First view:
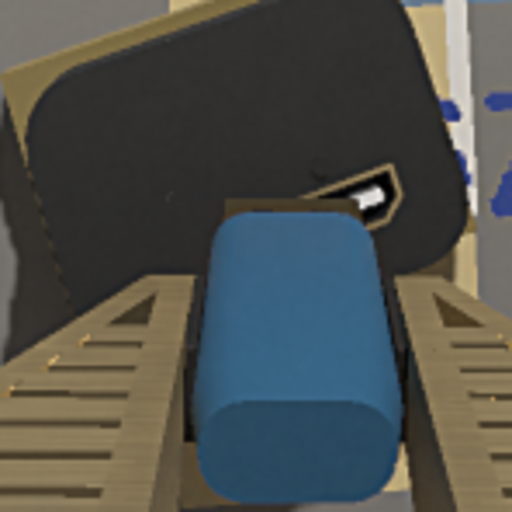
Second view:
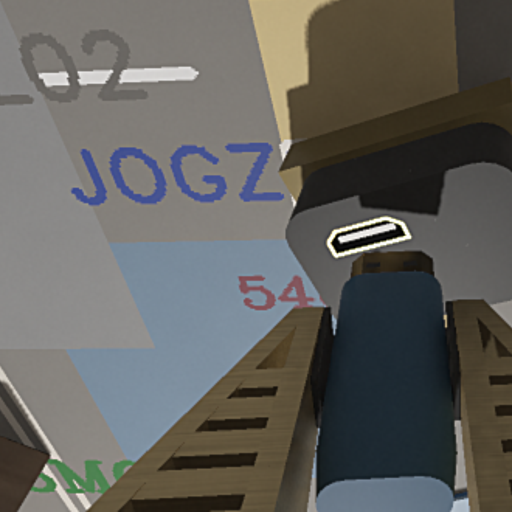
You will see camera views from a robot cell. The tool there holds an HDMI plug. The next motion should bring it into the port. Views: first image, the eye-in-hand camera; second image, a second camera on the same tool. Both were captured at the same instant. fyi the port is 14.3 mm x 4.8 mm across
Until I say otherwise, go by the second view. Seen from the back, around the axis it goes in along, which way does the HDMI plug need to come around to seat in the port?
Counterclockwise
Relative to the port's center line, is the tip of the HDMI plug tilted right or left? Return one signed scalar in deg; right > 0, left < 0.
-3.3
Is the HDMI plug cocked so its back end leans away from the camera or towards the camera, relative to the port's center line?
Towards
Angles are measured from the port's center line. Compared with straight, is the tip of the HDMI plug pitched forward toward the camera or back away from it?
The tip is pitched back away from the camera.
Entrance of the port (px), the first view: [335, 213]
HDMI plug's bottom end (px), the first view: [292, 219]
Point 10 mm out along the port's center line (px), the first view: [349, 230]
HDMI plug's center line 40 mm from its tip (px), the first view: [296, 406]
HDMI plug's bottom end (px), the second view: [392, 261]
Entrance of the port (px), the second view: [366, 235]
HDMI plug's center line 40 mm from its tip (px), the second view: [386, 451]
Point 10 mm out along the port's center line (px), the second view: [357, 274]
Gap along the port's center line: 6.3 mm
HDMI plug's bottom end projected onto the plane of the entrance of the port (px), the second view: [396, 238]
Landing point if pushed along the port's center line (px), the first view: [285, 208]
